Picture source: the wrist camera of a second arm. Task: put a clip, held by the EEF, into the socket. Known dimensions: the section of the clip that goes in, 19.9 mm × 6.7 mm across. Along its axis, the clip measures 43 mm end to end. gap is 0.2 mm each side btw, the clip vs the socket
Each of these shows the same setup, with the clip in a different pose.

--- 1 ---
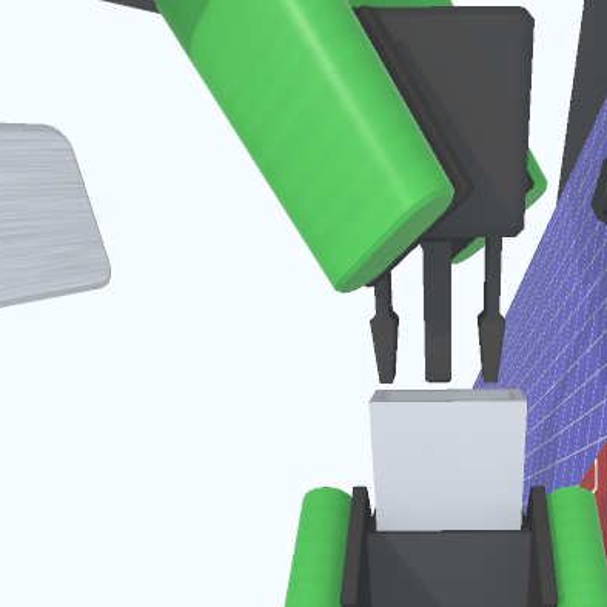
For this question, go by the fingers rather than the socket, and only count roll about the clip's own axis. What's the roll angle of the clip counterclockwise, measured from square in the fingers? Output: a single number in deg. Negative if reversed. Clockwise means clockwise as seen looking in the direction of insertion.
29
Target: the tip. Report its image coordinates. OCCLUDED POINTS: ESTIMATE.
[438, 378]
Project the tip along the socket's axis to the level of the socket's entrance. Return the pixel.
[438, 392]

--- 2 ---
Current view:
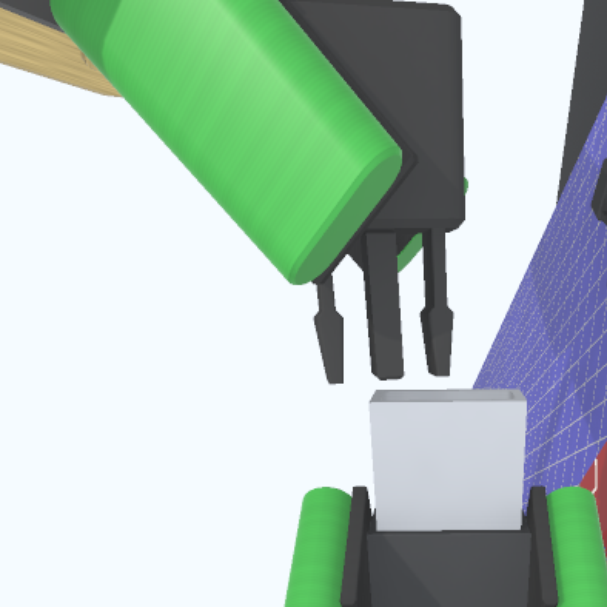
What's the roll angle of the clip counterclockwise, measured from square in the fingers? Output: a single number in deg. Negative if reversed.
30
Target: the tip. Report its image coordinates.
[387, 377]
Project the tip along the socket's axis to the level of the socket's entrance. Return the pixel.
[388, 396]

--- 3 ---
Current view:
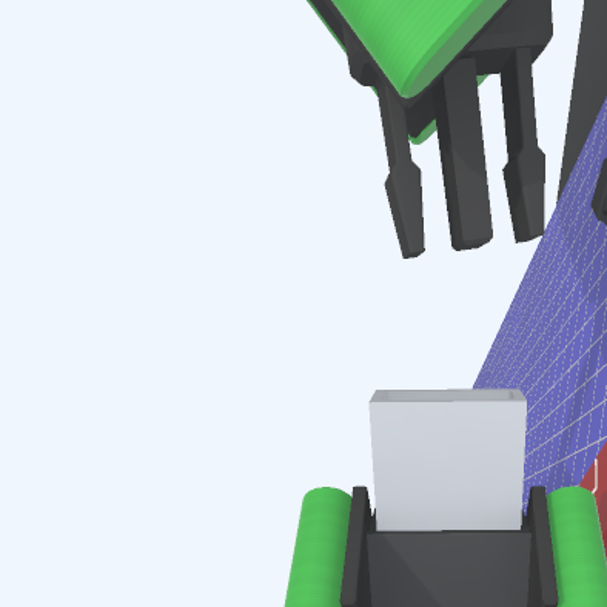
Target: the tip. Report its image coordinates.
[472, 246]
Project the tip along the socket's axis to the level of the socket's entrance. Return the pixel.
[471, 402]

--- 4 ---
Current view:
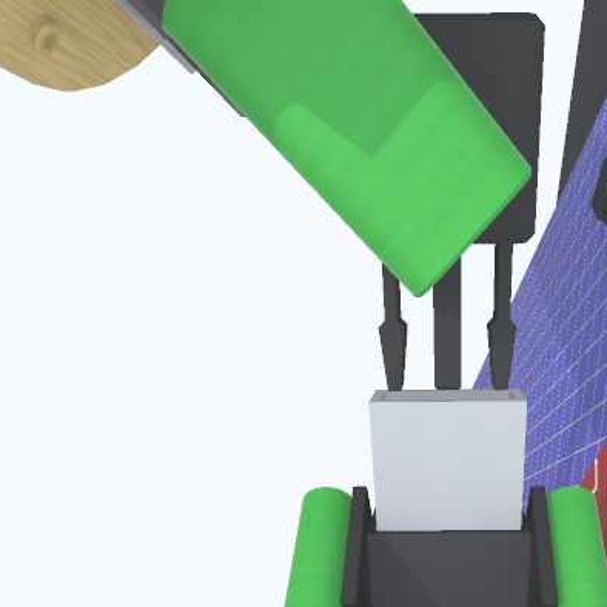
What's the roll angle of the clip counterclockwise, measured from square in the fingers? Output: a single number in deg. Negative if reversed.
-4
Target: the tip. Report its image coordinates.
[447, 386]
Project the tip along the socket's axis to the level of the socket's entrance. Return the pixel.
[447, 395]

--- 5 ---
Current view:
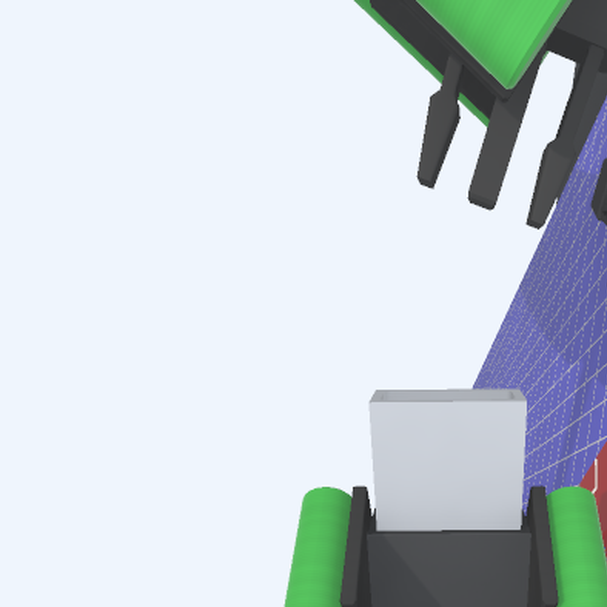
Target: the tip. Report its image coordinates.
[480, 204]
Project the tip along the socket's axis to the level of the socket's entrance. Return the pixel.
[477, 394]

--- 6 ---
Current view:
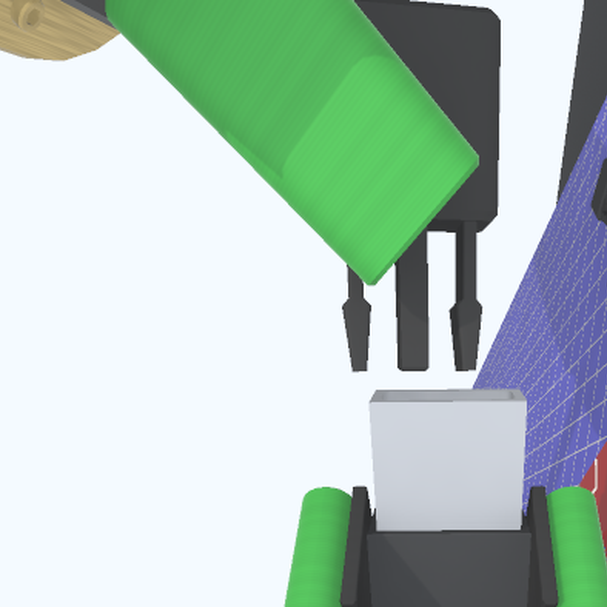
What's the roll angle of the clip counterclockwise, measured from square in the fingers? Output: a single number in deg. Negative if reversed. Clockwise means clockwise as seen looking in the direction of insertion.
9
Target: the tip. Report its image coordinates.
[413, 371]
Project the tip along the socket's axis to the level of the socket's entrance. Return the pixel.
[414, 397]

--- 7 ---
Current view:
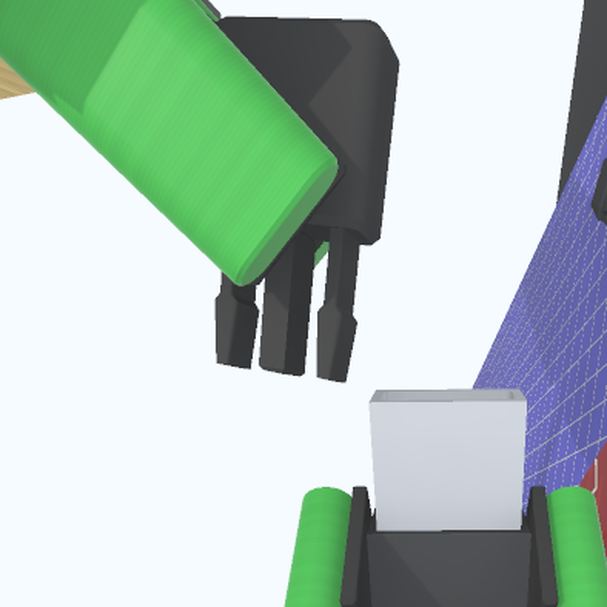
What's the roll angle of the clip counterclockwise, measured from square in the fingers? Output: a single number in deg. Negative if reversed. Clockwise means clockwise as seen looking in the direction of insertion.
-13
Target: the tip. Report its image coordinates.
[282, 373]
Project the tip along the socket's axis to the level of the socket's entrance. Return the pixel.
[285, 399]
